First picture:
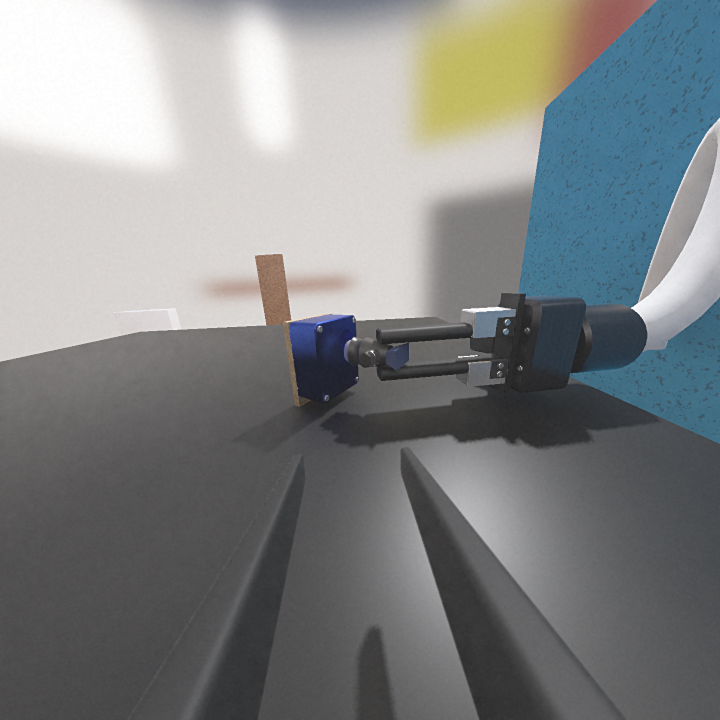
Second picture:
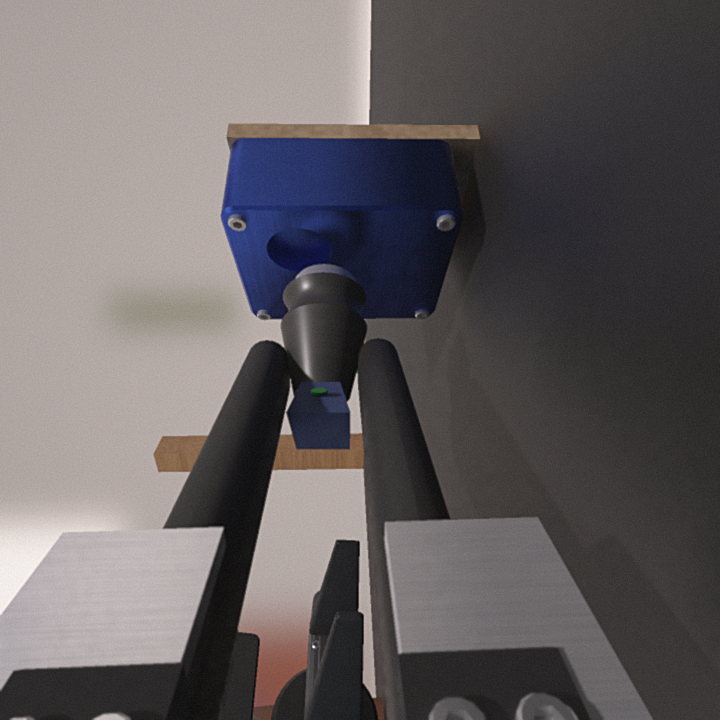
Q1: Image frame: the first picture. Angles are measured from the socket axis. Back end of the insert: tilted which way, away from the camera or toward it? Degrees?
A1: Away from the camera, 2°
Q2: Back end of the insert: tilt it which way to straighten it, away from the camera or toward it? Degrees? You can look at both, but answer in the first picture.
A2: Toward the camera, 2°
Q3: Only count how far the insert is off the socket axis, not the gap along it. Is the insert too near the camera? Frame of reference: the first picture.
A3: Yes
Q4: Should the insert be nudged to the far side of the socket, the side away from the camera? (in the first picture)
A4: Yes
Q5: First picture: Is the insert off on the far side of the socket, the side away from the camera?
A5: No
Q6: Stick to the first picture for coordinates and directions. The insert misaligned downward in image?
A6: Yes
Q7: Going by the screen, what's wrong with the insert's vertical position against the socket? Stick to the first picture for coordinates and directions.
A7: It's low
